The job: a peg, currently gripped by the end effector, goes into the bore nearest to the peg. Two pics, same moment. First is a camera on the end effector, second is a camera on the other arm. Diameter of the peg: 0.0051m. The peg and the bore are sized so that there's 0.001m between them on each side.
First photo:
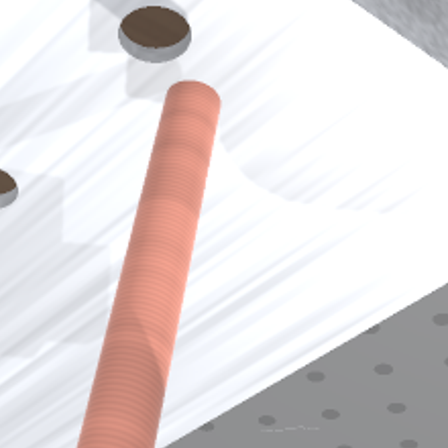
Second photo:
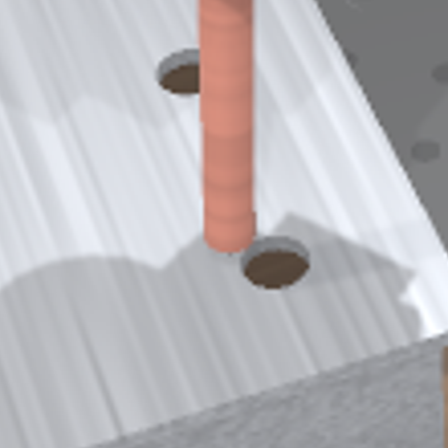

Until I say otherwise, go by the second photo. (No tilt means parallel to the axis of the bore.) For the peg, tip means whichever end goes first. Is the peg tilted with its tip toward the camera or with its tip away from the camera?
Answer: It's tilted 7° with its tip toward the camera.
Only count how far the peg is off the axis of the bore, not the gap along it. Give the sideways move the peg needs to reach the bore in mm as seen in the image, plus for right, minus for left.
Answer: +4.2 mm
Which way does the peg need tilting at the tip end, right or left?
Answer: Right
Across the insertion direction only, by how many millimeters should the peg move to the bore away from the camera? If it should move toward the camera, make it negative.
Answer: +1.6 mm
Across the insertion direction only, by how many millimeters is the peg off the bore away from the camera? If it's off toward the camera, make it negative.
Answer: -1.6 mm
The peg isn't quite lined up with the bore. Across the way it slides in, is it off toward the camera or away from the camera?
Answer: toward
